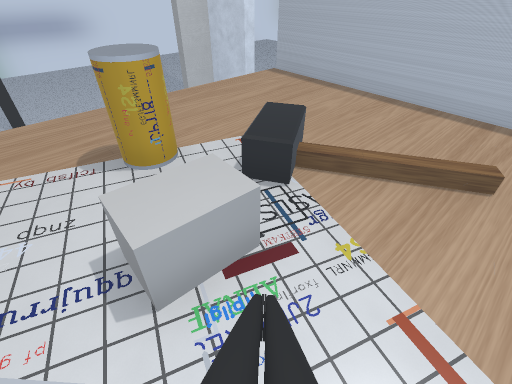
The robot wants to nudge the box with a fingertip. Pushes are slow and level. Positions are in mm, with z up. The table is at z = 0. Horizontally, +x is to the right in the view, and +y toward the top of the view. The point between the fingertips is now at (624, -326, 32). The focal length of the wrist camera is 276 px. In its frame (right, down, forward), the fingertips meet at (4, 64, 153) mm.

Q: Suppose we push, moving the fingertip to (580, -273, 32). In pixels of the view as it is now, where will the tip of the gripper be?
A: (198, 236)

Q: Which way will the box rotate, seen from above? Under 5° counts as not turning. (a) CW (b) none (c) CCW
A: b

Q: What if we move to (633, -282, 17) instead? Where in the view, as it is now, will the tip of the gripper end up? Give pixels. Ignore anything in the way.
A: (274, 261)

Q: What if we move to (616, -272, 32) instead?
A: (251, 235)
